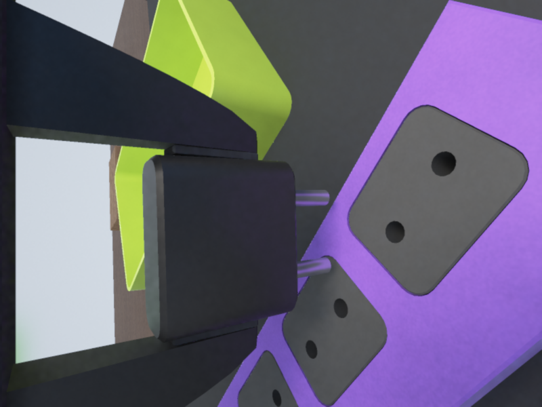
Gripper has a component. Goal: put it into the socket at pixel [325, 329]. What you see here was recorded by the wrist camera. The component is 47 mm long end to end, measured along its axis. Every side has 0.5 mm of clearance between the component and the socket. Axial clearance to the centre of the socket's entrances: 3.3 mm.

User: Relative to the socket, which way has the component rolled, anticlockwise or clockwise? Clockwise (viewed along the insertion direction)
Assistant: Anticlockwise
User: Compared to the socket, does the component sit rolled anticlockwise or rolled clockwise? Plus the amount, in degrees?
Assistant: Anticlockwise, 37°
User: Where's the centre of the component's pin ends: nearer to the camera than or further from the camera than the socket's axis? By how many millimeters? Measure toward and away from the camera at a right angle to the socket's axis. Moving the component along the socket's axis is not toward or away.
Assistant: Nearer, 10 mm
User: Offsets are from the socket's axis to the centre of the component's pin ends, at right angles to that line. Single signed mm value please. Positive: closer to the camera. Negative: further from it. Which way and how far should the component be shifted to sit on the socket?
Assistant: -10
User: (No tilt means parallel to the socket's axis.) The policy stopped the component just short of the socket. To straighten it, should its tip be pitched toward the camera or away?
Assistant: Its tip should be pitched away from the camera.
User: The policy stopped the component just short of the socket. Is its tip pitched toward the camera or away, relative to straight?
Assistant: Its tip is pitched toward the camera.
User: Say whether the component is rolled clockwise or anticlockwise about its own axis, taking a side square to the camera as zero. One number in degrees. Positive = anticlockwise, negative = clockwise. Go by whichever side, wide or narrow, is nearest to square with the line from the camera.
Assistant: -7
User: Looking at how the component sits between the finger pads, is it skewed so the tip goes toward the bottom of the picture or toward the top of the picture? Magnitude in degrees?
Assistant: Up, 2°
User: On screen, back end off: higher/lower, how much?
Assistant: Lower, 3°
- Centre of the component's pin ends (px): (326, 231)
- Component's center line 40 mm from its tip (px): (186, 244)
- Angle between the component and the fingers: 2°
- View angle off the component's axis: 49°
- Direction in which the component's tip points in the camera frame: [0.84, -0.03, 0.53]
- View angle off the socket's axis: 48°
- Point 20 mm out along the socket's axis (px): (269, 343)
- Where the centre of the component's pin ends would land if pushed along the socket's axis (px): (334, 231)
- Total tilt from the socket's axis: 6°
